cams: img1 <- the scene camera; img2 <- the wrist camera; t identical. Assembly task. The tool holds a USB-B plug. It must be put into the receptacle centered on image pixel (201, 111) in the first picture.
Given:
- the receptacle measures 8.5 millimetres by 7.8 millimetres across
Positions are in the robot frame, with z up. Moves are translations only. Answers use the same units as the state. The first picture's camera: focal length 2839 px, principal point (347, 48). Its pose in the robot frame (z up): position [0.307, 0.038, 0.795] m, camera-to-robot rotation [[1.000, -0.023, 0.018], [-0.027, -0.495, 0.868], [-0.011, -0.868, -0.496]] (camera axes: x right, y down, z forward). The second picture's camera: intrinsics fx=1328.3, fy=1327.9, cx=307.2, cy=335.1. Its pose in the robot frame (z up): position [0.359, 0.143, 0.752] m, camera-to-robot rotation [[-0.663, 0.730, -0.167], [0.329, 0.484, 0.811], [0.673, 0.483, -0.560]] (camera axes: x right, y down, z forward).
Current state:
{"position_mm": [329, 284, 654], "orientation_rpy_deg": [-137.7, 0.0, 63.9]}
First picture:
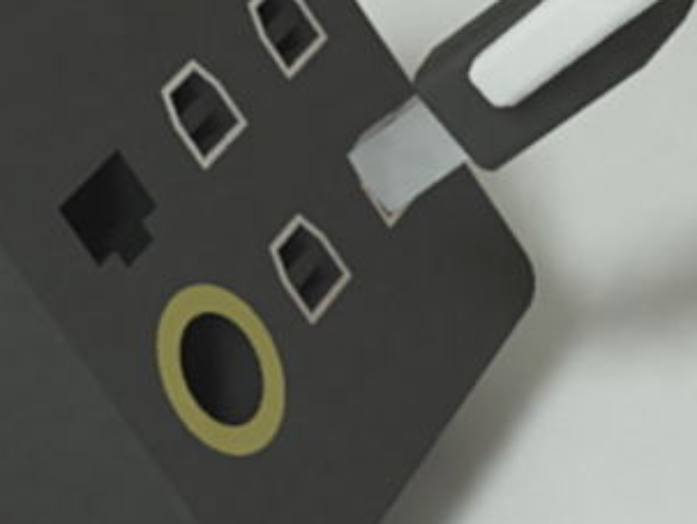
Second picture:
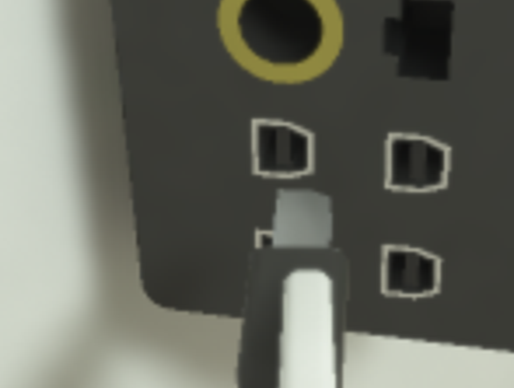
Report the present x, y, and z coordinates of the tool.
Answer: [329, 284, 654]
